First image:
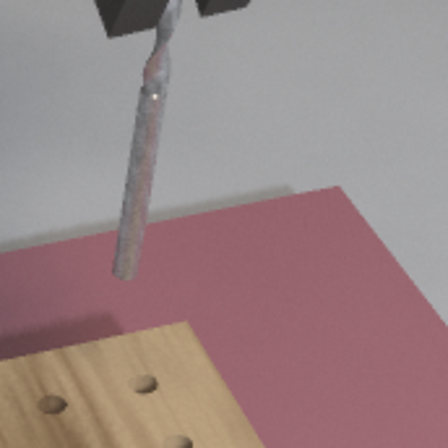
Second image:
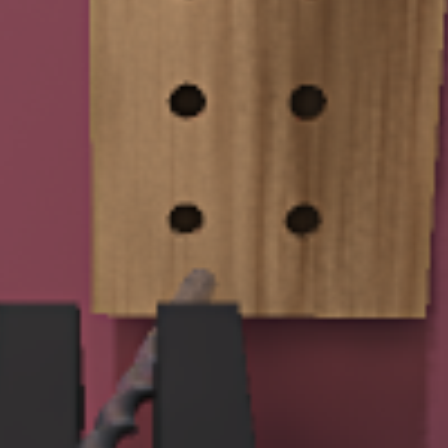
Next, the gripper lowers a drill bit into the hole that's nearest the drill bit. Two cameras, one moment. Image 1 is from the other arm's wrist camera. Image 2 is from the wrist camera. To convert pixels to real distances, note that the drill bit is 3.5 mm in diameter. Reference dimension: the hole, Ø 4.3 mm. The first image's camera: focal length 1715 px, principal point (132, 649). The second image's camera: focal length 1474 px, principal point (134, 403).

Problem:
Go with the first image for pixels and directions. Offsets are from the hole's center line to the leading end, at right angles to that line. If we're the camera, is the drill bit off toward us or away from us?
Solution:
away from us
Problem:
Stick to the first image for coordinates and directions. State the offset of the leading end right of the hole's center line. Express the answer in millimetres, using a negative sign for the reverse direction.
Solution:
-3.0
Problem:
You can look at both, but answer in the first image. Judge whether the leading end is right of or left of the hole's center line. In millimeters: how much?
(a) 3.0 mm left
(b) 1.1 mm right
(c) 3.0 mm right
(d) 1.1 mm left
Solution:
a
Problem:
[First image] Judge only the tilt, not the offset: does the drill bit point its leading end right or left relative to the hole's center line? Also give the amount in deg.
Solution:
left, 7.0°
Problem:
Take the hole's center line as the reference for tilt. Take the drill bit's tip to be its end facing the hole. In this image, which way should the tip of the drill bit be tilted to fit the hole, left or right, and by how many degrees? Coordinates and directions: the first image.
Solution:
Right, 7.0 degrees
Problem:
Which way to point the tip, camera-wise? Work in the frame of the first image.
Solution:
Away from the camera.
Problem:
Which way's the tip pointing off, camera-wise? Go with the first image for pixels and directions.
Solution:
Toward the camera.
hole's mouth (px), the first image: (143, 384)
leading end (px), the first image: (124, 275)
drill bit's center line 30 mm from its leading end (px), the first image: (157, 69)
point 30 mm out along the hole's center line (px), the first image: (148, 203)
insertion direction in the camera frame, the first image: [-0.02, 0.66, 0.75]
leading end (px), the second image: (200, 283)
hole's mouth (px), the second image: (186, 220)
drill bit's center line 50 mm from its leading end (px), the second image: (110, 436)
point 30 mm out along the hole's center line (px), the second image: (181, 278)
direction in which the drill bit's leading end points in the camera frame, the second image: [0.18, -0.31, 0.93]
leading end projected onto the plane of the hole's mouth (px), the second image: (201, 251)
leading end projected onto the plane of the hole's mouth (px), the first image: (122, 371)
